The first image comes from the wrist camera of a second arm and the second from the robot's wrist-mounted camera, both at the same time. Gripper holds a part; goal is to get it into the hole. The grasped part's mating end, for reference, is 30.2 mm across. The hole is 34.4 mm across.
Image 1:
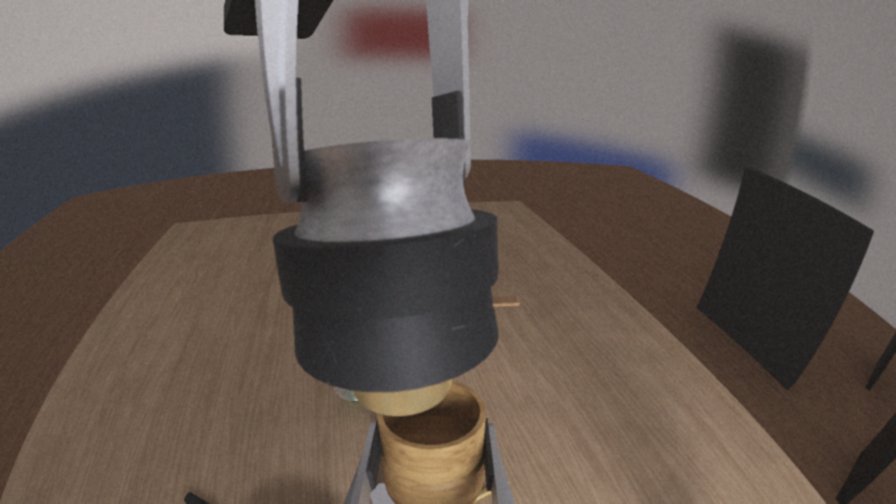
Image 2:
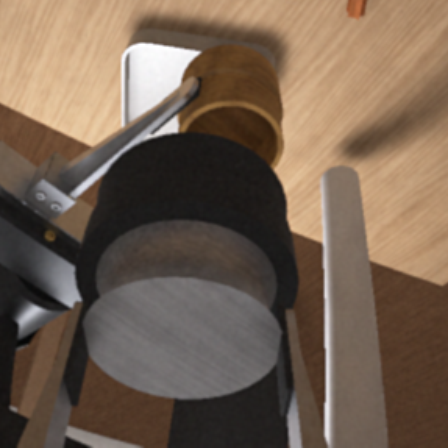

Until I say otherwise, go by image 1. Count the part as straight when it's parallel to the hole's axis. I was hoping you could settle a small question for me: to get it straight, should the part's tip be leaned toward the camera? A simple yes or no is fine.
No
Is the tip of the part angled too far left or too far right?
Too far right
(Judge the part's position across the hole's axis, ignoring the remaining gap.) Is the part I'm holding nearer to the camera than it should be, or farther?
It's nearer than it should be.
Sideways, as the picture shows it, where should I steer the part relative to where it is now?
Further right
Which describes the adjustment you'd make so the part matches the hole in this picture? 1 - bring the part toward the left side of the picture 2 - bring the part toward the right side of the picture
2
